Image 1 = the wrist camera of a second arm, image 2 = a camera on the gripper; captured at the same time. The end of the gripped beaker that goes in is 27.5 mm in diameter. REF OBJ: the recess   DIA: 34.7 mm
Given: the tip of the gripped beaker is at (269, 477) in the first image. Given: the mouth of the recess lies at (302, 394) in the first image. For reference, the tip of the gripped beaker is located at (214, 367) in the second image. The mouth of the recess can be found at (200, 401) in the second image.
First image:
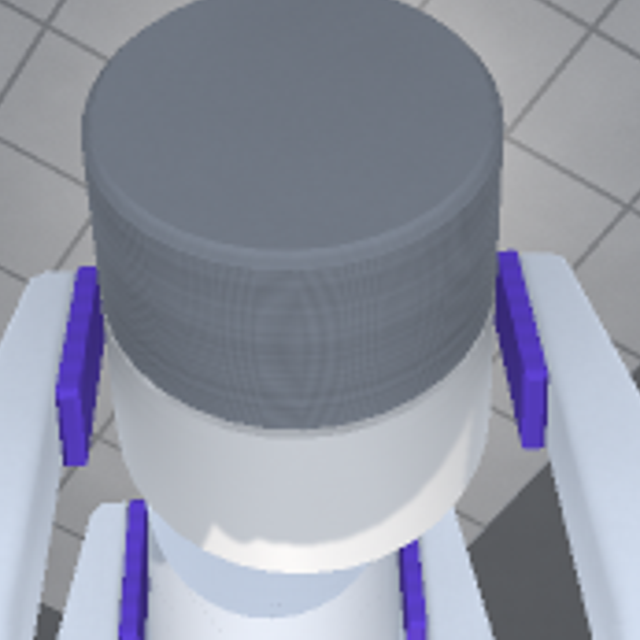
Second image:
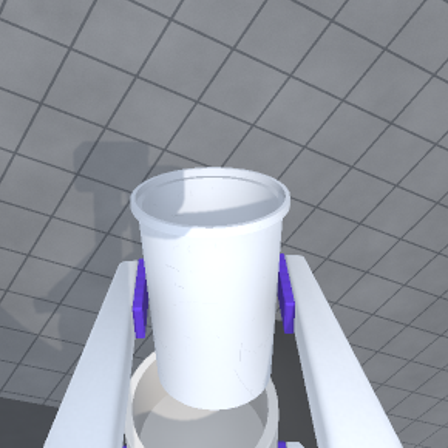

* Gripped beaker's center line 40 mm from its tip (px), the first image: (275, 592)
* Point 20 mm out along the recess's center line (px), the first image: (306, 516)
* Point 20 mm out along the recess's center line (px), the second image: (196, 348)
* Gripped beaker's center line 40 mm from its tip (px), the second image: (210, 213)
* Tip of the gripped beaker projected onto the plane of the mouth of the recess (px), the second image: (215, 401)
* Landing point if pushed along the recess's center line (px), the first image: (265, 395)
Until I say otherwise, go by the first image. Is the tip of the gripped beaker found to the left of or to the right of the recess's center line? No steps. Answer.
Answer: Left
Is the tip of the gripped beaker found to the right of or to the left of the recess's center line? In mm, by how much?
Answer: Left, 4.0 mm
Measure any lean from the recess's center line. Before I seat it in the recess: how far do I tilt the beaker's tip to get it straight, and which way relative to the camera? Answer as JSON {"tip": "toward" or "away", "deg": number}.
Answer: {"tip": "away", "deg": 17}
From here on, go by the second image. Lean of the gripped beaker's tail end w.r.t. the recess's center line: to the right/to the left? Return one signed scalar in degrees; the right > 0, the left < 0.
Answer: +1
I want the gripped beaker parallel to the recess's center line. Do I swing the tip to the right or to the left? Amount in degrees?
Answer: Right, 1 degree
